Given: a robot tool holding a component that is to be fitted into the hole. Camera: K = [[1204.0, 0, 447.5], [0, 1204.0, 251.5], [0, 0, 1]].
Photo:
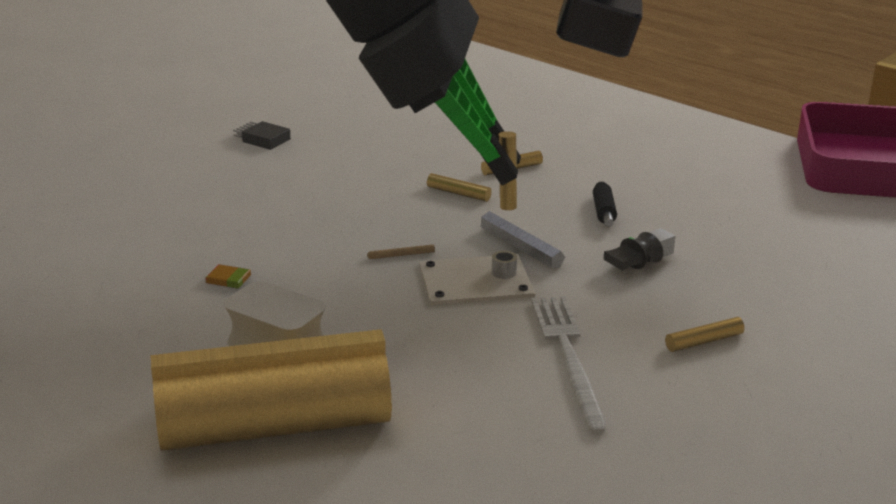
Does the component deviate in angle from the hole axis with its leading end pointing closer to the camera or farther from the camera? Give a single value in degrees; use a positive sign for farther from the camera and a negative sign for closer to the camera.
-2

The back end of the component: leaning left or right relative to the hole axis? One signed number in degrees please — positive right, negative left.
-2

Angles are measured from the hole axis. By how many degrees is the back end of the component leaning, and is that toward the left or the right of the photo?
2°, toward the left.
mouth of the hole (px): [504, 256]
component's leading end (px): [508, 207]
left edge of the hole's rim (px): [495, 256]
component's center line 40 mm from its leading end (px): [507, 137]
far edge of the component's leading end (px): [508, 203]
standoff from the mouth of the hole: 30 mm
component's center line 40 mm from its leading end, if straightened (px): [510, 138]
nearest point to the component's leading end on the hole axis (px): [506, 207]
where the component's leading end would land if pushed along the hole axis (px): [506, 255]
